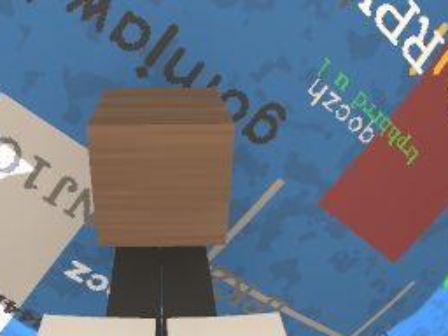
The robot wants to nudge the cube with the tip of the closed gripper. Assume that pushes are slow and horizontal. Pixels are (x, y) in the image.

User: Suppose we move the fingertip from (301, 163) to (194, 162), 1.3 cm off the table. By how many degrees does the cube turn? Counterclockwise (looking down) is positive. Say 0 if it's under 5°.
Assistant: 0
